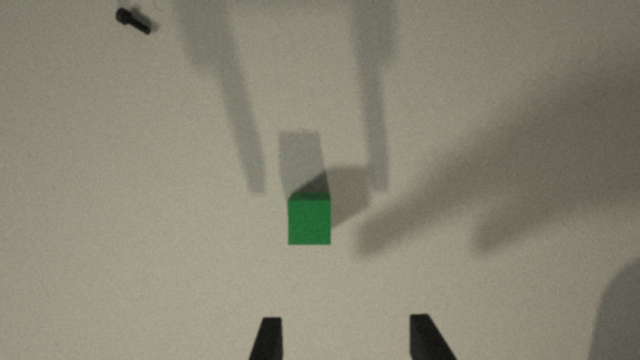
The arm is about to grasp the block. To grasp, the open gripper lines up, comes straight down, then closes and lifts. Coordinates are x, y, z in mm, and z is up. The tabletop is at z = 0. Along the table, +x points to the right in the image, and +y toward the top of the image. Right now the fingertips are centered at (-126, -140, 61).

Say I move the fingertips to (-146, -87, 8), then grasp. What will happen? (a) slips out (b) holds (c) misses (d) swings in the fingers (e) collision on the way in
b
